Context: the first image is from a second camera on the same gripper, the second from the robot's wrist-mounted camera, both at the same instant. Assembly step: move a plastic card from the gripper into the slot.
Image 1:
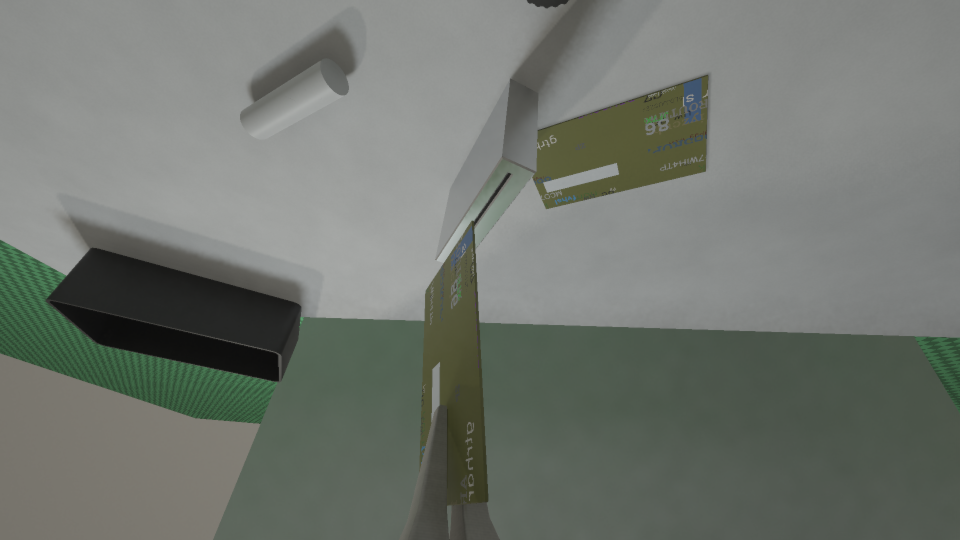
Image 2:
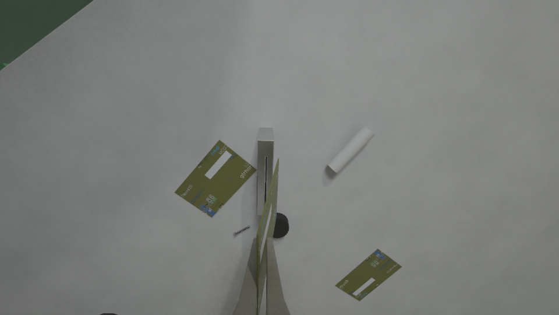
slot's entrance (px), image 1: [480, 216]
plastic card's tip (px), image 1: [446, 260]
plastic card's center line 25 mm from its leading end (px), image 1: [446, 315]
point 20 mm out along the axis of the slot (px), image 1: [475, 252]
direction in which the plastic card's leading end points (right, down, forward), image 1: [-0.05, -0.84, 0.53]
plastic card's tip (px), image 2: [277, 189]
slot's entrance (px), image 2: [265, 184]
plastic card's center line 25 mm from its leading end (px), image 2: [273, 206]
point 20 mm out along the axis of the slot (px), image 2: [265, 195]
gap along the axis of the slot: 23 mm
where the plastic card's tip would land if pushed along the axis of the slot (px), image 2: [276, 177]
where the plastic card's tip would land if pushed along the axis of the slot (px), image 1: [454, 219]
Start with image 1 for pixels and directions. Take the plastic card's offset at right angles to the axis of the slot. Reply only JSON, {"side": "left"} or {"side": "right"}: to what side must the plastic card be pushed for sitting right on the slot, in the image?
{"side": "right"}
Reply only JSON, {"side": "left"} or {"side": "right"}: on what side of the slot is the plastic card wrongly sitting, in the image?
{"side": "left"}
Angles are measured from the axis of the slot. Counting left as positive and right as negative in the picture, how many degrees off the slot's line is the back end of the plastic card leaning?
-9°
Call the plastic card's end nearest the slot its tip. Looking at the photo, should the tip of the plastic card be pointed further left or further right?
It should be pointed further right.
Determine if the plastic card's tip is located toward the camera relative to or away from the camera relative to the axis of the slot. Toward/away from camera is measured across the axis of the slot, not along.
away
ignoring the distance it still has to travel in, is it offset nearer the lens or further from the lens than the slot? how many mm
further from the lens, 5 mm
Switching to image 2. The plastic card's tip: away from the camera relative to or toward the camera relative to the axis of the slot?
toward
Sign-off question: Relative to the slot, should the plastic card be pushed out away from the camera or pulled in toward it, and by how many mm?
Out away from the camera, 7 mm
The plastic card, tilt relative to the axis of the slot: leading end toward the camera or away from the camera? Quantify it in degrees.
1° toward
